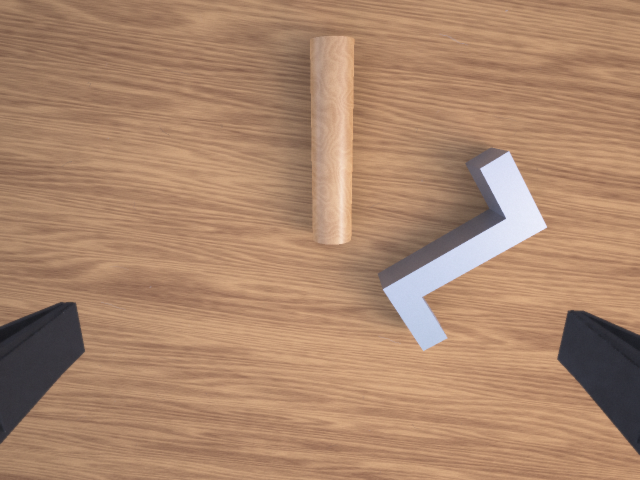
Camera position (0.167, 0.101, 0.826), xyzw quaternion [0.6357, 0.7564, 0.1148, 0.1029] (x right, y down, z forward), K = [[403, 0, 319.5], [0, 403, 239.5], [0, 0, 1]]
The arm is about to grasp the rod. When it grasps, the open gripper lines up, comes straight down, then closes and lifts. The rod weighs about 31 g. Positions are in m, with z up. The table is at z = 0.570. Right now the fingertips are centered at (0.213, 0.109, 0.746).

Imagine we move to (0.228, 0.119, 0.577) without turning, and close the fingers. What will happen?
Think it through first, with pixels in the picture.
Open fingertips: (250, 215) and (420, 217)
Their height above the table: 0.007 m
Way in: clear.
The fingers overlap it by 0.017 m from their tips.
Width at the pads: 0.024 m
Once gripped, the pads press on it head-on.
Weight: about 31 g
Center of mass: (332, 146), 0.044 m horizontally from the middle of where it's gripped
The pads can hold that.
Answer: It's held firmly, and lifts cleanly.

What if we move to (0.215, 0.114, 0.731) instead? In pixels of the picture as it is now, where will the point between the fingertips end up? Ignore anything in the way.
(340, 311)

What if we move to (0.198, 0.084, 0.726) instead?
(237, 224)

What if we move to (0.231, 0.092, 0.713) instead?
(260, 319)

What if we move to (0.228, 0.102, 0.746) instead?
(282, 380)

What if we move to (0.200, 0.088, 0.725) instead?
(251, 235)

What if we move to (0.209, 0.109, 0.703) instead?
(324, 250)

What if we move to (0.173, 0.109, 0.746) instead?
(355, 153)
